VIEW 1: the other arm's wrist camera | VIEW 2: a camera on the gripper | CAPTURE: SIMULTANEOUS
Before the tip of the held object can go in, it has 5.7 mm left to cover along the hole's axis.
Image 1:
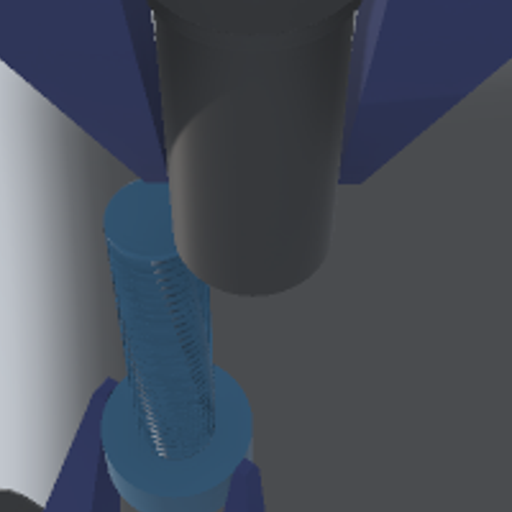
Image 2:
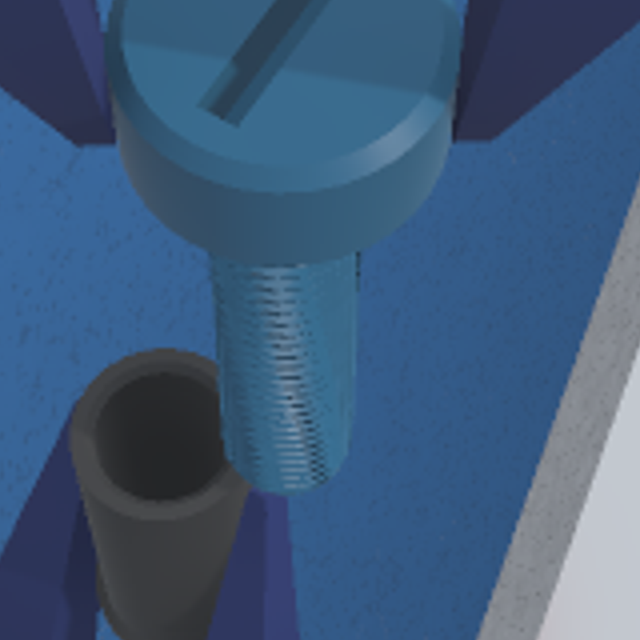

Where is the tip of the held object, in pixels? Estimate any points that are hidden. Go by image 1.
(153, 216)
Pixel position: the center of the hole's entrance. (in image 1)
(253, 226)
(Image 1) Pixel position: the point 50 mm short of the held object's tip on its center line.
(170, 367)
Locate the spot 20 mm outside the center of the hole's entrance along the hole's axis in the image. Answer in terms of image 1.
(253, 296)
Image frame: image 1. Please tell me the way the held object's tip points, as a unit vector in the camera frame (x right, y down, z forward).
[0.00, -0.59, -0.80]
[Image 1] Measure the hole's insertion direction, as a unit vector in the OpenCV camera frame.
[0.00, -0.59, -0.80]
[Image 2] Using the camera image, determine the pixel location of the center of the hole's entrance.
(162, 432)
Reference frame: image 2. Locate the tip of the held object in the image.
(287, 437)
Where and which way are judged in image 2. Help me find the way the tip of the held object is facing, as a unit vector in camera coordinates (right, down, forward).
[-0.01, 0.52, 0.85]
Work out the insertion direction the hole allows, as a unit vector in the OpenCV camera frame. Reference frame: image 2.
[-0.01, 0.52, 0.85]
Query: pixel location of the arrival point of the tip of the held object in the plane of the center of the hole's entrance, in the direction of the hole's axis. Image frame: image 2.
(287, 455)
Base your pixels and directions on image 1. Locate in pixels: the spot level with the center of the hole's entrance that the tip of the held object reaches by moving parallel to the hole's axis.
(151, 194)
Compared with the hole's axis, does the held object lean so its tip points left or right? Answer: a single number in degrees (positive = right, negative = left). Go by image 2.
0
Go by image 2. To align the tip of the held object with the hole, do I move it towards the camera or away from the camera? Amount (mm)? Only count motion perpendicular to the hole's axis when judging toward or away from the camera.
away, 4.6 mm
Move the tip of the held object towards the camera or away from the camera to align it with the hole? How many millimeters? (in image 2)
away, 4.6 mm
